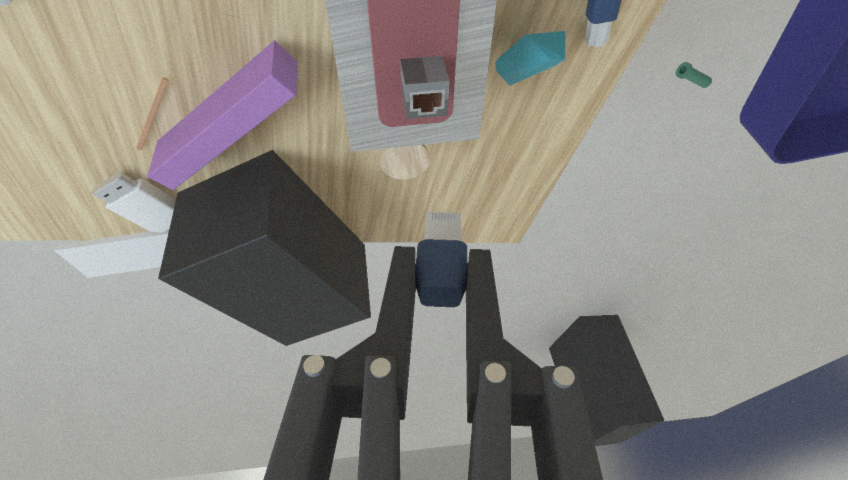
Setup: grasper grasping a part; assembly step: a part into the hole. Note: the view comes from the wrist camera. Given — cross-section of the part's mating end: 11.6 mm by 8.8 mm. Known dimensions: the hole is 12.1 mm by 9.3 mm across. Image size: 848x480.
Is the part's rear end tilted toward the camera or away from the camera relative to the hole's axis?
toward

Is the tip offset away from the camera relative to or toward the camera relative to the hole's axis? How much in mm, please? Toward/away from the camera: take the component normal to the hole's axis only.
0.0 mm

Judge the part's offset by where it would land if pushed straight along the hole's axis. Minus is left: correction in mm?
4.1 mm

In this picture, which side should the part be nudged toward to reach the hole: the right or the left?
It should be nudged toward the right.

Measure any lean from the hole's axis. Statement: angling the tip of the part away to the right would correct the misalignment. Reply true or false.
false

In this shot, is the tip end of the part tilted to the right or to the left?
It's tilted to the right.

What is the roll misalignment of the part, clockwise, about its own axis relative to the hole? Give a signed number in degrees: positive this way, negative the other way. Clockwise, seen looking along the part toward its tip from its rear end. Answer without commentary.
0

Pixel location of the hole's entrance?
(427, 100)

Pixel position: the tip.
(443, 218)

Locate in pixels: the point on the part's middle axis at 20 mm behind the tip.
(441, 264)

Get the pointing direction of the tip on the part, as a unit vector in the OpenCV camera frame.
[0.05, -0.74, 0.68]

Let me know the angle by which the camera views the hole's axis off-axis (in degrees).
38

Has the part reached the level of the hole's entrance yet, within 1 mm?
no

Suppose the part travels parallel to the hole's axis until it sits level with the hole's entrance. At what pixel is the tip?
(417, 103)
